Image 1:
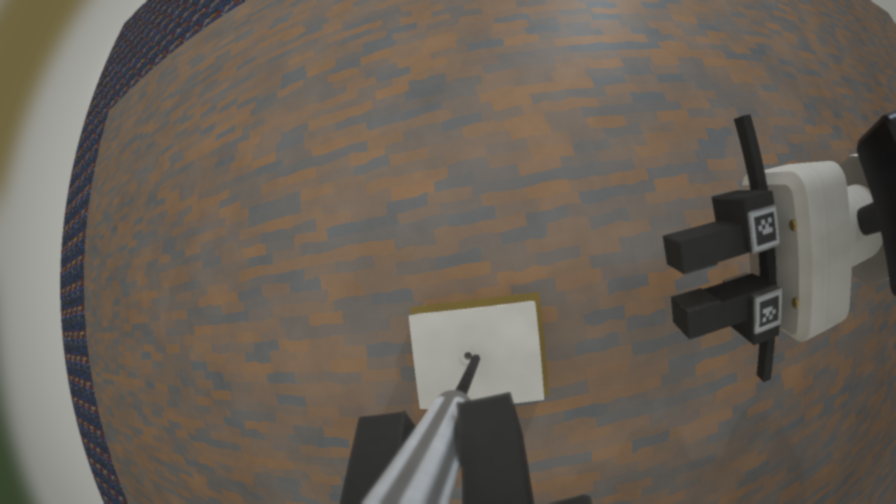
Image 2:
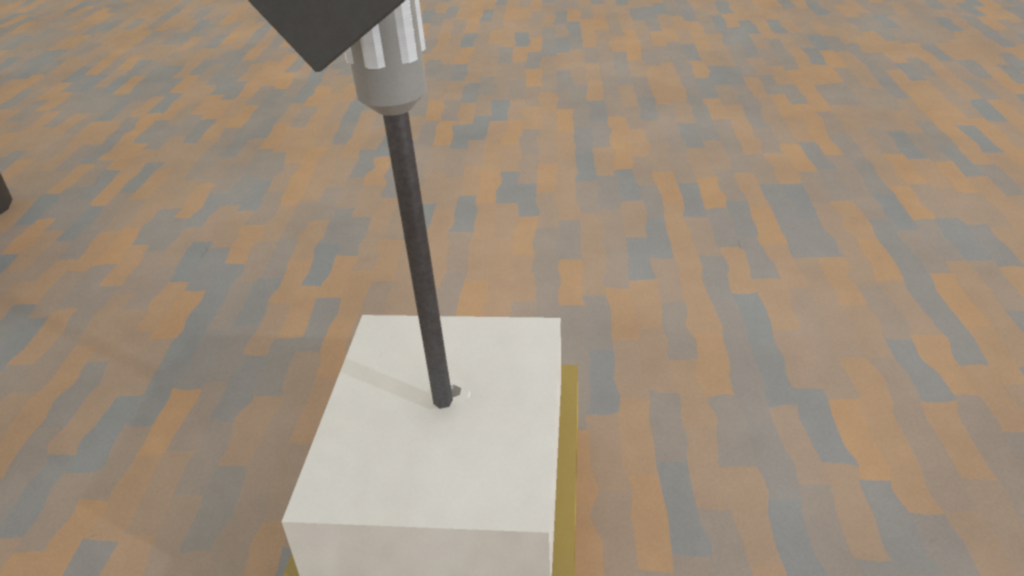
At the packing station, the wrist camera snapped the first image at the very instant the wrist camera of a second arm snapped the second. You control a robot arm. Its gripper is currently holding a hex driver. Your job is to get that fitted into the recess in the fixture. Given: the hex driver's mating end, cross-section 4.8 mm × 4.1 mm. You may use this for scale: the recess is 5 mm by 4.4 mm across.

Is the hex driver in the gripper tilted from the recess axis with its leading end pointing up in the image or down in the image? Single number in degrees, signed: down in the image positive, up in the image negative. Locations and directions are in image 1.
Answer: -1
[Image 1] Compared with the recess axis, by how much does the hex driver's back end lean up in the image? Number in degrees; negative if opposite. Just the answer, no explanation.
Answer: -1
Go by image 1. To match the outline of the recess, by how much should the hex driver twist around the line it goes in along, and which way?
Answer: Anticlockwise, 13°.
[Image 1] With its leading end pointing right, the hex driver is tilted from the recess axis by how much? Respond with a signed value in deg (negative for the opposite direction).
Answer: 0
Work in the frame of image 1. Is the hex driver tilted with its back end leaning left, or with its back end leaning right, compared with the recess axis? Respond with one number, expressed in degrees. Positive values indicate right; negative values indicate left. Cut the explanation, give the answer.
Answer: 0
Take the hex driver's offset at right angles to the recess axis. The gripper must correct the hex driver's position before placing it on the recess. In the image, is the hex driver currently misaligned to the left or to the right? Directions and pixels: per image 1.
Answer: To the right
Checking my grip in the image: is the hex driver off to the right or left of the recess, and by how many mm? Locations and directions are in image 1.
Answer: Right, 4.5 mm
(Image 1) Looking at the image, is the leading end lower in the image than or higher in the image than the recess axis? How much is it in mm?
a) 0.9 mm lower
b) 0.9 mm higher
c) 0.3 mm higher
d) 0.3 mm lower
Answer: a
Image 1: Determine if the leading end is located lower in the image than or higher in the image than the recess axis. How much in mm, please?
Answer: lower, 0.9 mm
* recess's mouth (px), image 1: [468, 356]
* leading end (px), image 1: [476, 357]
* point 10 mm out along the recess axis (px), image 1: [465, 359]
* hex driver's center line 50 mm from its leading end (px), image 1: [464, 384]
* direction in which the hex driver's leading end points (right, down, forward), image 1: [0.17, 0.10, 0.98]
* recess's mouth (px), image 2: [451, 391]
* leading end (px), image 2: [443, 403]
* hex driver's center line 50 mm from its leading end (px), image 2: [413, 221]
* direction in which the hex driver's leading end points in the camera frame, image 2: [0.07, 0.82, 0.57]
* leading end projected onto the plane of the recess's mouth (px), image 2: [443, 403]
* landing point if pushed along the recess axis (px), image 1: [476, 357]
